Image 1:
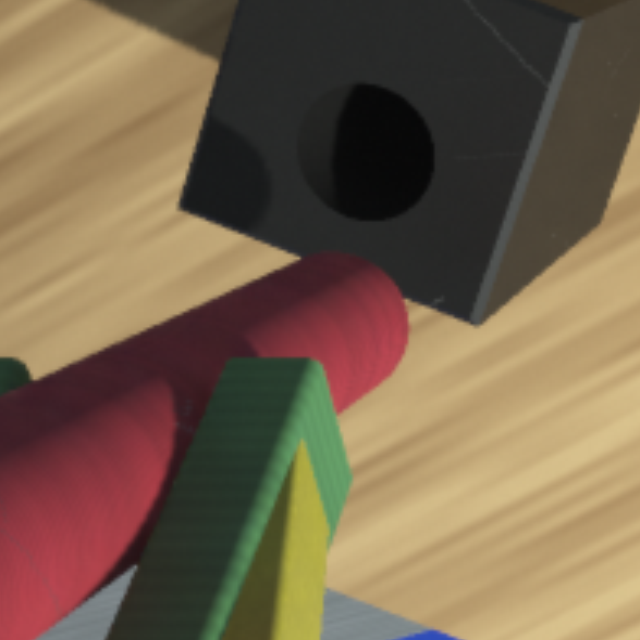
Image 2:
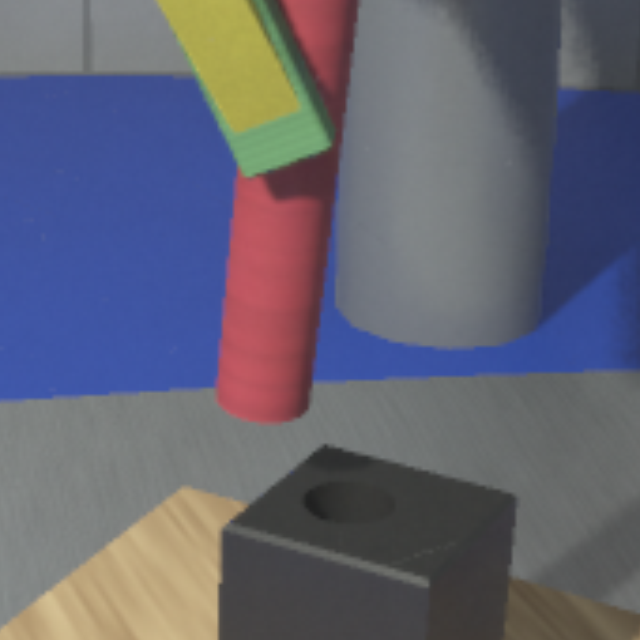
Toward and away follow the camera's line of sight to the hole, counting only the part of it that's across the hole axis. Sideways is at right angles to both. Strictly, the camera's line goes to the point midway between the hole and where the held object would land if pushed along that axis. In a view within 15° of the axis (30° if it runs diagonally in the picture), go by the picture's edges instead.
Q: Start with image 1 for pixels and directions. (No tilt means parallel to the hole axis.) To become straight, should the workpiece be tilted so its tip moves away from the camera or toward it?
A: It should be tilted so its tip moves toward the camera.
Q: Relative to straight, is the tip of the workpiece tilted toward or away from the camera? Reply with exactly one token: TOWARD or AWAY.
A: AWAY
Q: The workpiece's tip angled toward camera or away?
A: away
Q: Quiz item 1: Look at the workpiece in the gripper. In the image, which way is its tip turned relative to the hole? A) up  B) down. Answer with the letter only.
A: B
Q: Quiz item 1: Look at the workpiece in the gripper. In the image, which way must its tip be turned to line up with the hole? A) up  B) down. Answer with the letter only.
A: A
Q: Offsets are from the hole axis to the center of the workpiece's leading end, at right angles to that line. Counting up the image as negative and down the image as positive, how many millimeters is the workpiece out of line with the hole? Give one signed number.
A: +12.2 mm
